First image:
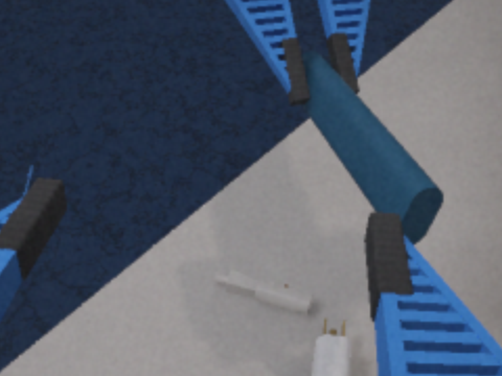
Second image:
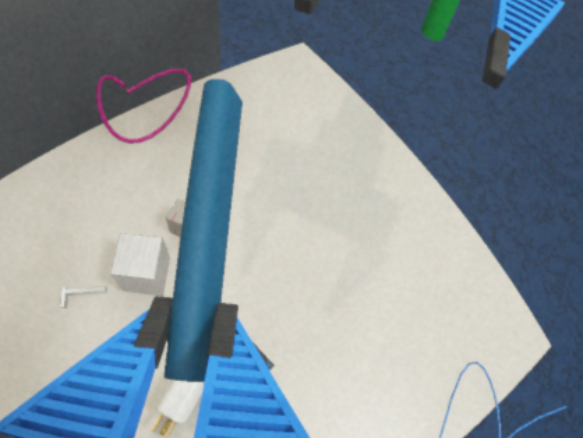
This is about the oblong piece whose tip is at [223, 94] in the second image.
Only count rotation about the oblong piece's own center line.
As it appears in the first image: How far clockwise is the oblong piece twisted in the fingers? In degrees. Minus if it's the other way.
21

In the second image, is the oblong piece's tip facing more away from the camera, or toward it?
away

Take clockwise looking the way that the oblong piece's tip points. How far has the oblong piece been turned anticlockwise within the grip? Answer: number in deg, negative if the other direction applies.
21
